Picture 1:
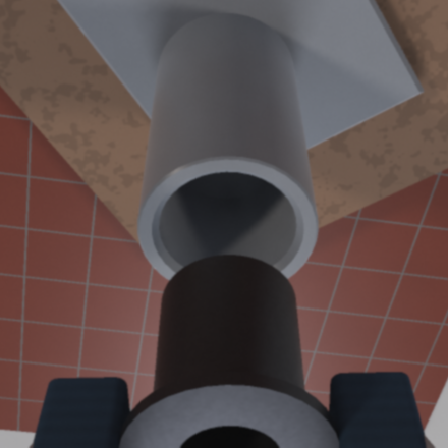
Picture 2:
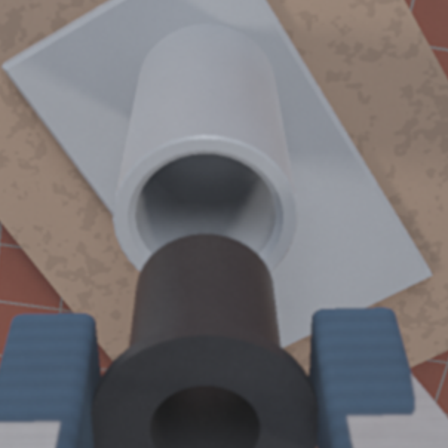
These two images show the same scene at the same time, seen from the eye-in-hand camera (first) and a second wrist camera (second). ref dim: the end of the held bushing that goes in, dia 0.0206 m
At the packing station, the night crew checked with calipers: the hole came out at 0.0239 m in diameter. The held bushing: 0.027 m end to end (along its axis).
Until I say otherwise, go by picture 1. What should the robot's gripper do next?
It's lined up and straight, so push it straight in.
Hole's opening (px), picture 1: (228, 232)
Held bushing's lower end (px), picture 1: (228, 305)
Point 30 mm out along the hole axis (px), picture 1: (229, 368)
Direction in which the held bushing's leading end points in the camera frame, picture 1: [-0.01, -0.55, 0.83]
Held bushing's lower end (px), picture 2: (205, 292)
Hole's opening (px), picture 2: (205, 219)
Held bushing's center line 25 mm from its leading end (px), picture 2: (205, 417)
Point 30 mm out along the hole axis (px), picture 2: (204, 337)
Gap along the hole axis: 18.7 mm
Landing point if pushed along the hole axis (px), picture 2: (205, 225)
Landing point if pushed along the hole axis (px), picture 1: (227, 227)
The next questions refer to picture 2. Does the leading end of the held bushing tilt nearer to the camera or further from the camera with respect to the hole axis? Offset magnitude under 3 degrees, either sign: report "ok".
ok
